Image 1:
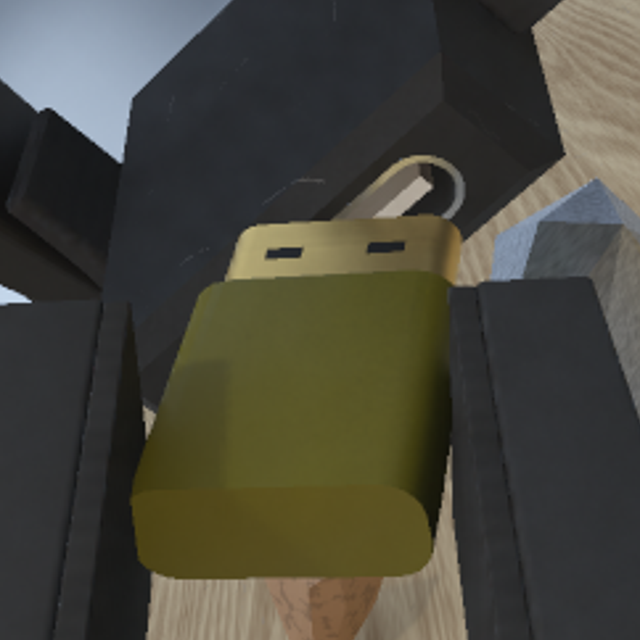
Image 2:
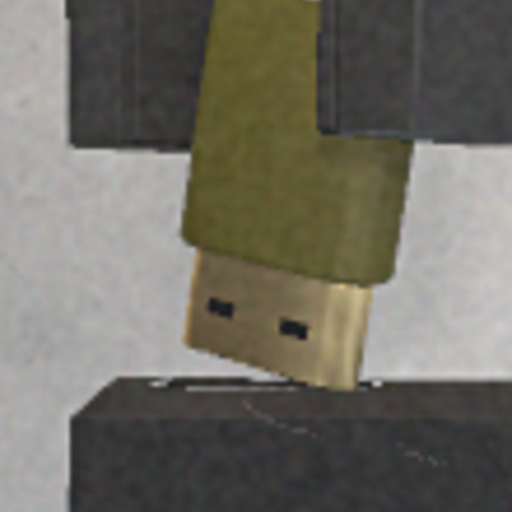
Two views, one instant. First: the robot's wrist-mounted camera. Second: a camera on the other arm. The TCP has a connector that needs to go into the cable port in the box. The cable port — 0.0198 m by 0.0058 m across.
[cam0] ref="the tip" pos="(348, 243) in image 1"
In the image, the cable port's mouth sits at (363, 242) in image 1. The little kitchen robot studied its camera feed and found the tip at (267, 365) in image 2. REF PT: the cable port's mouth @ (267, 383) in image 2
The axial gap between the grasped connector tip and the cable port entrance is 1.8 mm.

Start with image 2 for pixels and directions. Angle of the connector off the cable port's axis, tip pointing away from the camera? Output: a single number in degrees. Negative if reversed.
7
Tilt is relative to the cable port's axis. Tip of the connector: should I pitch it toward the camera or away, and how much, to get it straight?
Toward, 7°
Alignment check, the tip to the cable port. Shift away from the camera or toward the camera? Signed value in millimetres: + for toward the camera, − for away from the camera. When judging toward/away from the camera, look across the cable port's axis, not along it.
-1.8
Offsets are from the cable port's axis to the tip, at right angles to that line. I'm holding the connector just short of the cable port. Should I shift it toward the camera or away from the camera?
I should shift it away from the camera.
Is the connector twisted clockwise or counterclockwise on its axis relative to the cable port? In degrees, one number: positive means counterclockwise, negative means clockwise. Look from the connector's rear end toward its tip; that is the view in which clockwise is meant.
-36
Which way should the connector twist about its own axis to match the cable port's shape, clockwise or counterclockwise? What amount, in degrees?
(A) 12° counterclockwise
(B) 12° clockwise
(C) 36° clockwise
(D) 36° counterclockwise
D
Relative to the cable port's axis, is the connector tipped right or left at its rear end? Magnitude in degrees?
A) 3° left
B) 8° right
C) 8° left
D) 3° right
B
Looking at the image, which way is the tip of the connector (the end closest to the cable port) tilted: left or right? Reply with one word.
left
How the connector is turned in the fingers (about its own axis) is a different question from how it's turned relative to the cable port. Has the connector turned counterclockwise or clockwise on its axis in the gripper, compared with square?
counterclockwise
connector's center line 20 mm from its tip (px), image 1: (308, 404)
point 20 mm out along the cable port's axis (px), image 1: (374, 397)
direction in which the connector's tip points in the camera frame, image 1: [0.17, -0.48, 0.86]
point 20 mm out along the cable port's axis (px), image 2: (269, 165)
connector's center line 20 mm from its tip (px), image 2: (300, 146)
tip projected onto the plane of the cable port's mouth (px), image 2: (267, 385)
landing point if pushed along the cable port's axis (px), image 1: (347, 231)
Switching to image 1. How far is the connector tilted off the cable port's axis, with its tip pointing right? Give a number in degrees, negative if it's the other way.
10
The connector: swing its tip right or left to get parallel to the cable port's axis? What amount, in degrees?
10° left
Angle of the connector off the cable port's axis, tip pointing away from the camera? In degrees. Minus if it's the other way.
-1
